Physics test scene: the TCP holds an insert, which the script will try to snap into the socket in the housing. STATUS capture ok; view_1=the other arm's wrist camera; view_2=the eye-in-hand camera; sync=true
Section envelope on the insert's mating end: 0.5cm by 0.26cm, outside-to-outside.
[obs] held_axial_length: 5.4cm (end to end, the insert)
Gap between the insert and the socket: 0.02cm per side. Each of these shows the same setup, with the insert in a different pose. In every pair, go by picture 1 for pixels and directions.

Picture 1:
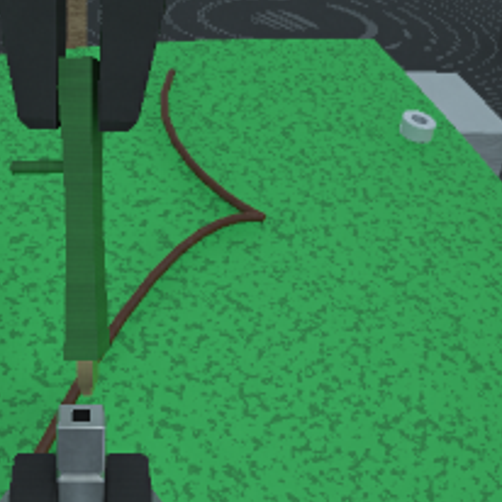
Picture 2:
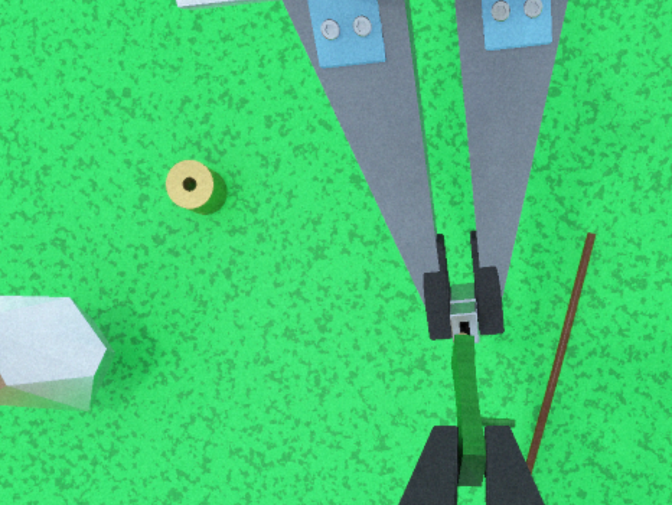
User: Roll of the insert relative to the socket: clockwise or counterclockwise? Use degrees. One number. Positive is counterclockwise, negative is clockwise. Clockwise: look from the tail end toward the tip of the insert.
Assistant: -12.4

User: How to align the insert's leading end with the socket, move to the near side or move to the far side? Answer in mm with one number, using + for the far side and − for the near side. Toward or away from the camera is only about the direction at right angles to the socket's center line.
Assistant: 0.0

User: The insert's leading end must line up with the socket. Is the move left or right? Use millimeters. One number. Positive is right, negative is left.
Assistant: -1.1

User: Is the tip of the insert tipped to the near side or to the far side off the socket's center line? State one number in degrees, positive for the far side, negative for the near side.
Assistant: -5.8
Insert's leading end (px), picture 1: [88, 394]

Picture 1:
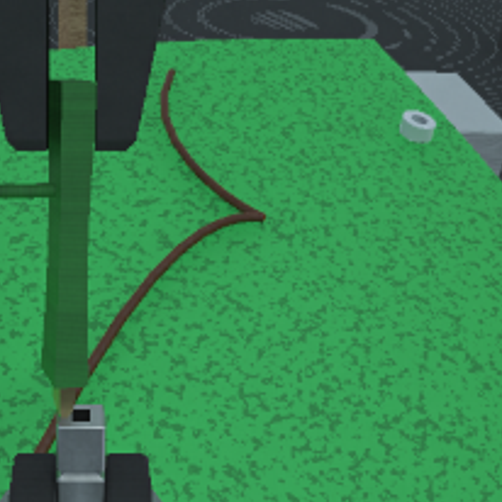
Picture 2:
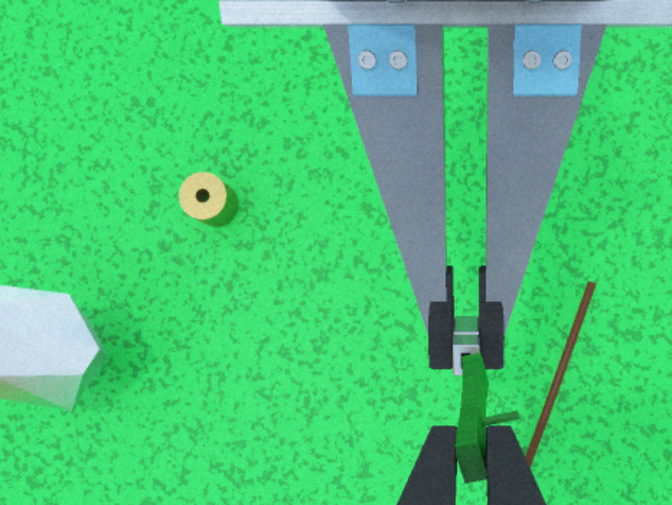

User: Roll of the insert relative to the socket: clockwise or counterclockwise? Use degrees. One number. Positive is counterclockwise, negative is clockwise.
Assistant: 14.7

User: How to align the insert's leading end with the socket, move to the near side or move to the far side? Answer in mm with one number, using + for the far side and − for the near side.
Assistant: 0.6

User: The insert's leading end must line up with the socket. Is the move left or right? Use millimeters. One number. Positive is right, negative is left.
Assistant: 3.0

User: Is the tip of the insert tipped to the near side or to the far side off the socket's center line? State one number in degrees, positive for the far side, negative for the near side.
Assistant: 1.6
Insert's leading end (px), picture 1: [63, 415]

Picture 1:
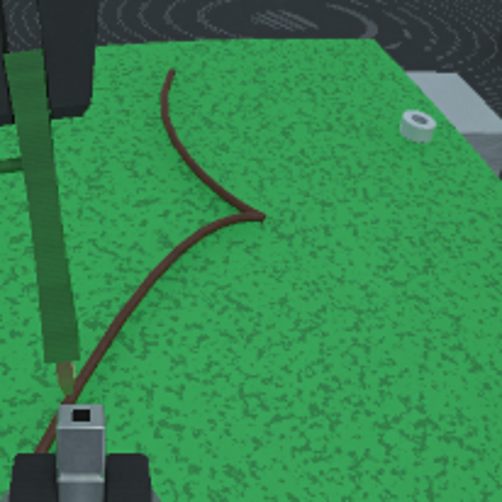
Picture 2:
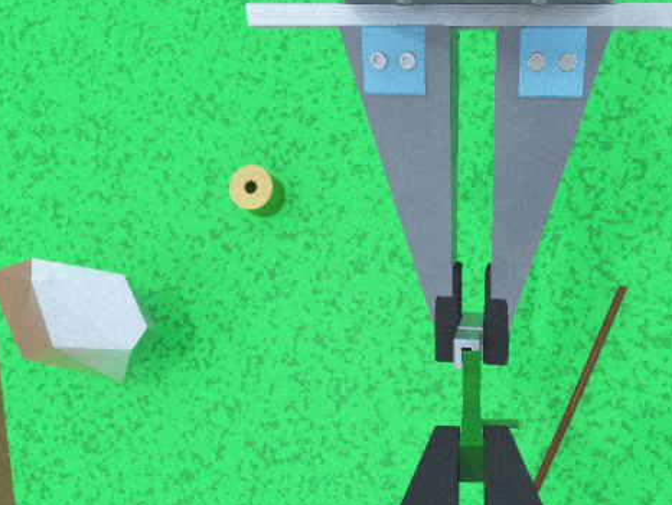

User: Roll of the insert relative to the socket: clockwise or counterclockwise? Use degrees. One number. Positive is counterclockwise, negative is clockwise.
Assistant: 0.2

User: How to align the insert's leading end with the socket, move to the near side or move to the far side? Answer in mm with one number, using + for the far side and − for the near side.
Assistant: 2.3

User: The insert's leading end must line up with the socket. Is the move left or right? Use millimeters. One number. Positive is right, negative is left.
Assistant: 2.2

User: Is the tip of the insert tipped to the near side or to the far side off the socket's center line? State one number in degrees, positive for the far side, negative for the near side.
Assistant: 0.0
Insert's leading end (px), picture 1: [68, 392]
